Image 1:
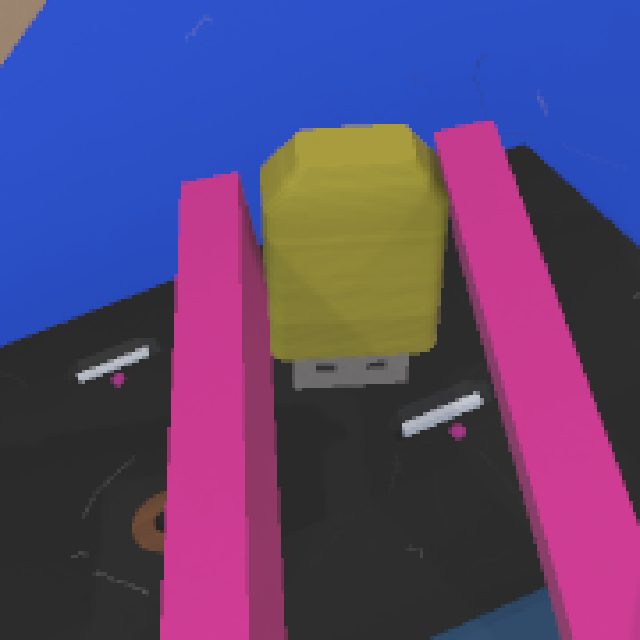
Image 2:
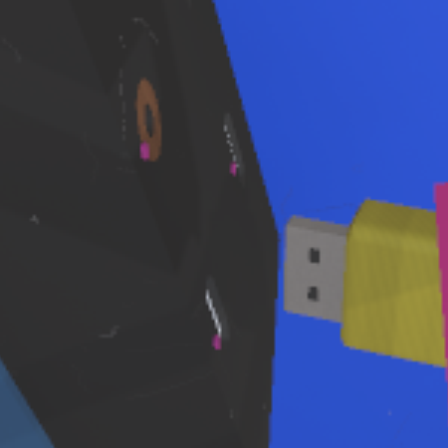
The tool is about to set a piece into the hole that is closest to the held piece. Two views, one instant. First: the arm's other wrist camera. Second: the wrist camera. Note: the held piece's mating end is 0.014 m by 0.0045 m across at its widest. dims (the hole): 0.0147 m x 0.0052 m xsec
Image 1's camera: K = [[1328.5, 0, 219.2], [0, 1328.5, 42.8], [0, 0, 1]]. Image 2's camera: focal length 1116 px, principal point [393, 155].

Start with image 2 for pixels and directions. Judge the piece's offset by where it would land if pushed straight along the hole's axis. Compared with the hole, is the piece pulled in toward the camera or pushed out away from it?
Pulled in
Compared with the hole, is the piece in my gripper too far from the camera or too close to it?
It's too close to the camera.
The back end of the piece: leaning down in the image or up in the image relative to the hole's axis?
down
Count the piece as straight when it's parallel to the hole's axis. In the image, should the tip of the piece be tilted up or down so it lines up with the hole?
down
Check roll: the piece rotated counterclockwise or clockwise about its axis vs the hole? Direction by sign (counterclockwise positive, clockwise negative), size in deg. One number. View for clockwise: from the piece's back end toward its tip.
-17.1
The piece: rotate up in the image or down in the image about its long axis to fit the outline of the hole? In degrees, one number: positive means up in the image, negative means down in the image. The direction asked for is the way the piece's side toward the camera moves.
-17.1
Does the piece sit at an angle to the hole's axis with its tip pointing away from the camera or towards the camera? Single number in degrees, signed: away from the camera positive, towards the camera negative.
6.1
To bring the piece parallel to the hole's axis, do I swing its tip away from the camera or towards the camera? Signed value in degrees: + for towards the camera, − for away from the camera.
6.1
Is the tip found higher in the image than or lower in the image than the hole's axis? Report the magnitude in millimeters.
higher, 6.3 mm
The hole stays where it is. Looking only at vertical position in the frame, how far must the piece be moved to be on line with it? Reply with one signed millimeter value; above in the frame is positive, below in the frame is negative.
-6.3 mm
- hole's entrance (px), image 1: [440, 406]
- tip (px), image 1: [348, 371]
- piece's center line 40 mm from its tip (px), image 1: [354, 149]
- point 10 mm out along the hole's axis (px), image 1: [427, 349]
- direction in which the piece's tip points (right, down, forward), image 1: [0.05, 0.75, 0.66]
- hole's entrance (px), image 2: [218, 312]
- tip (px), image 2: [289, 260]
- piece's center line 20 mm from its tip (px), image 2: [430, 288]
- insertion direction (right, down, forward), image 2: [-0.99, 0.10, 0.05]
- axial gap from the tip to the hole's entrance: 12.4 mm
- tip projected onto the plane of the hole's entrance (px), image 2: [200, 268]
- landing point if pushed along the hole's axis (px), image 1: [366, 443]
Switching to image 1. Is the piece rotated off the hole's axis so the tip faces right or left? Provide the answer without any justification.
left
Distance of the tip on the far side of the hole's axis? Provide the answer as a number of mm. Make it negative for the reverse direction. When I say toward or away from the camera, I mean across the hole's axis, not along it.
-3.7
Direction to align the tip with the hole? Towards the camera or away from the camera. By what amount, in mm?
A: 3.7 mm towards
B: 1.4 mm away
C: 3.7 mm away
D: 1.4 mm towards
C
